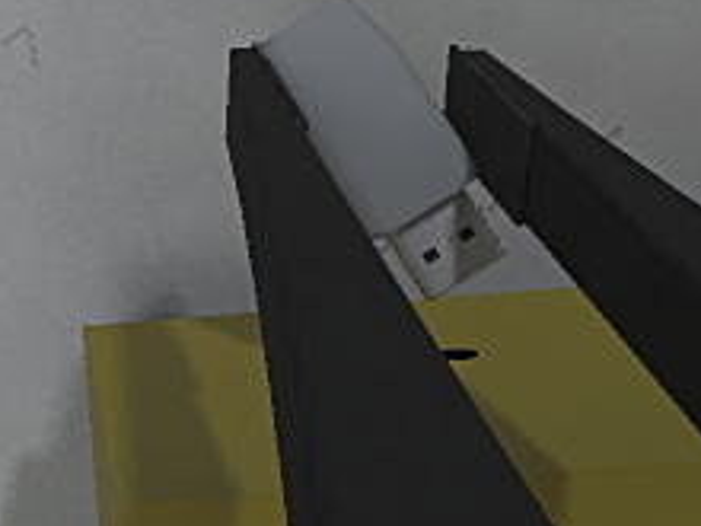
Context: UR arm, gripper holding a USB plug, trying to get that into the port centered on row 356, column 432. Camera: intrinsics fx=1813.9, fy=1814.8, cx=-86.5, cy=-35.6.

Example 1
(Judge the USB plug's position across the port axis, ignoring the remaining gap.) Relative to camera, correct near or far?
Far

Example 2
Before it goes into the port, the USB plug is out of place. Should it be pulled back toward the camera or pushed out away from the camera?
Pushed out

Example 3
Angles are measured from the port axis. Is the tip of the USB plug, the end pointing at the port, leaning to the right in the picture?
Yes

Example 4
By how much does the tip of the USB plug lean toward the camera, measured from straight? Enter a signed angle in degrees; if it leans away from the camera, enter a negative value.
11°

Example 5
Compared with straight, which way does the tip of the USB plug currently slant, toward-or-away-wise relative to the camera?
Toward the camera

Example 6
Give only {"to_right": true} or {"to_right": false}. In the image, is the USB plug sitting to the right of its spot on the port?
{"to_right": true}

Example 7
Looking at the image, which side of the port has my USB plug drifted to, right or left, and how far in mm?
Right, 3.5 mm

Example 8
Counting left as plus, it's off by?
-3.5 mm
